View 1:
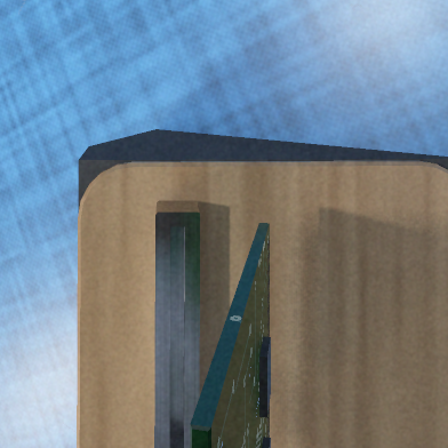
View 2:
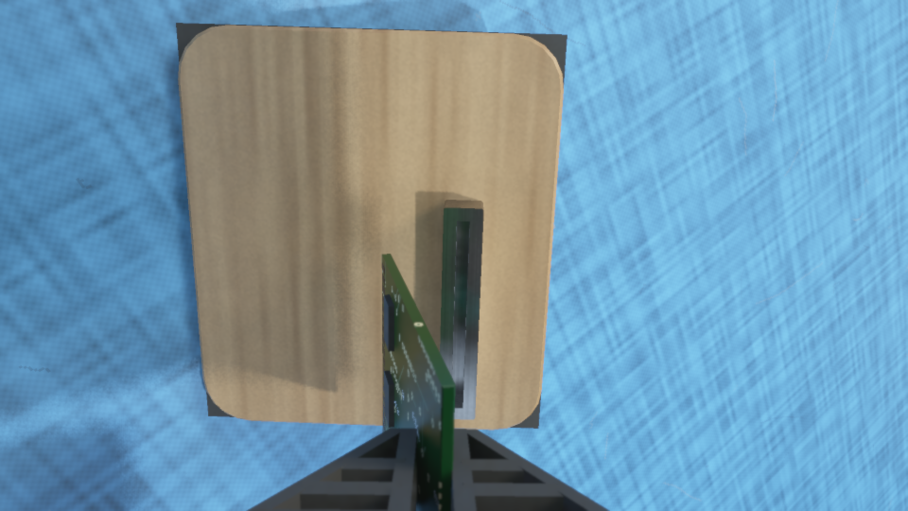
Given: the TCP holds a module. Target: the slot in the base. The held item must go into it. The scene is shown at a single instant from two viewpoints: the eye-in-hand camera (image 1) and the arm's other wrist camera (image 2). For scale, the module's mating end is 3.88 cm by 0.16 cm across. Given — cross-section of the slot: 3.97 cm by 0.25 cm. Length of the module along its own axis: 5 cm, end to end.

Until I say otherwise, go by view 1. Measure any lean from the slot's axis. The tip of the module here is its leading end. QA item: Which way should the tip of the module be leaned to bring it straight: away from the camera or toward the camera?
The tip should be leaned 3° toward the camera.

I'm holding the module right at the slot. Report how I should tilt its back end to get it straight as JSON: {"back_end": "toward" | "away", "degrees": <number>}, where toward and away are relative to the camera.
{"back_end": "away", "degrees": 3}

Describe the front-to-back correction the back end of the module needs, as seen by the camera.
Leaning away from the camera

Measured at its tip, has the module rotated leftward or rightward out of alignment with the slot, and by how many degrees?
Rightward, 14°

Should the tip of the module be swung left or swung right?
It should be swung left.

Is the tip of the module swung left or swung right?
It's swung right.

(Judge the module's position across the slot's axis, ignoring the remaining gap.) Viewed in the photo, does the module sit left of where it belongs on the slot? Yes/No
No

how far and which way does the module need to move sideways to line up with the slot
14.0 mm left

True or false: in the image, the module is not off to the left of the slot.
True

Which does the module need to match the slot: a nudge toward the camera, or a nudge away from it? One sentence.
It needs a nudge away from the camera.

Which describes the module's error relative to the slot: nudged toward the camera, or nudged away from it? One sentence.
It's nudged toward the camera.
